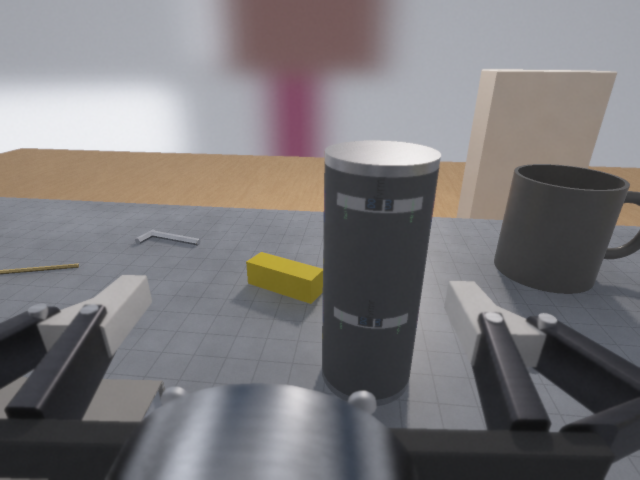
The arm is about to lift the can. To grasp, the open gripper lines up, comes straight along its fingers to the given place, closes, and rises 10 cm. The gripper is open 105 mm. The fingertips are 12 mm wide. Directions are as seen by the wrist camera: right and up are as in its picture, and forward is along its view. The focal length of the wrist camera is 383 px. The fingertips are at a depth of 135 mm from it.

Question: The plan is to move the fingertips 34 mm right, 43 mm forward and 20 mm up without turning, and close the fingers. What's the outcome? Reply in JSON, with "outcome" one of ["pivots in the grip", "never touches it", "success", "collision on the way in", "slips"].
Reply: {"outcome": "slips"}

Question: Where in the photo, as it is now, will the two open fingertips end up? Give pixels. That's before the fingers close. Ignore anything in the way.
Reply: (263, 234) and (490, 237)
